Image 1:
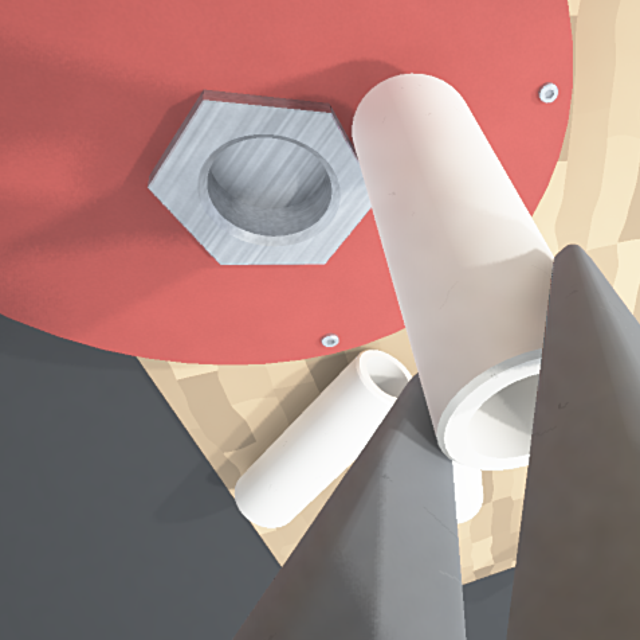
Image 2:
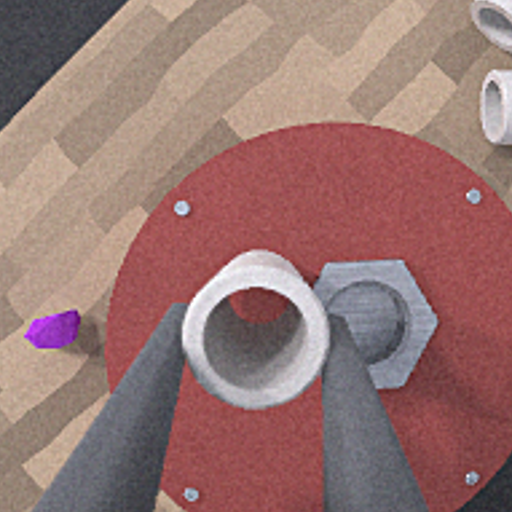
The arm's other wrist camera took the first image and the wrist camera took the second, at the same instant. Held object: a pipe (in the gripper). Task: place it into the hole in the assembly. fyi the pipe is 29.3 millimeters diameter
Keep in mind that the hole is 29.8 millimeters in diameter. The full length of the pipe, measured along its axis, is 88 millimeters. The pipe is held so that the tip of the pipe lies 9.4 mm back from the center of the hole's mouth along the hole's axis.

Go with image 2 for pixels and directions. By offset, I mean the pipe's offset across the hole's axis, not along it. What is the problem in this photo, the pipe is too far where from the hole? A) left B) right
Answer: A

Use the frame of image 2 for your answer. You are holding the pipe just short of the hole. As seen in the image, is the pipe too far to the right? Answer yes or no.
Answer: No

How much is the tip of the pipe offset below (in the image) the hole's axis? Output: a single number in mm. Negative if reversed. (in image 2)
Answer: -14
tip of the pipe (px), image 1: (414, 132)
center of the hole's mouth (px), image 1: (272, 194)
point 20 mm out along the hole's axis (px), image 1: (277, 240)
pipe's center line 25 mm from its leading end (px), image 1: (437, 188)
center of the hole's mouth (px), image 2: (366, 326)
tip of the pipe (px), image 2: (259, 293)
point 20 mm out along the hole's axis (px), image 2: (376, 336)
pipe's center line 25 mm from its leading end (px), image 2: (258, 301)
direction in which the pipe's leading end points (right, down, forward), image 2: [0.08, 0.12, 0.99]
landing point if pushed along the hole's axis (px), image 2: (259, 290)
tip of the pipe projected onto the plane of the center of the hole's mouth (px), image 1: (406, 115)

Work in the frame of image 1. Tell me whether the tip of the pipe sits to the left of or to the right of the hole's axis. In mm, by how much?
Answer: right, 37 mm

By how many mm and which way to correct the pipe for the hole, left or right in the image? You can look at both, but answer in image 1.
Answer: 37 mm left
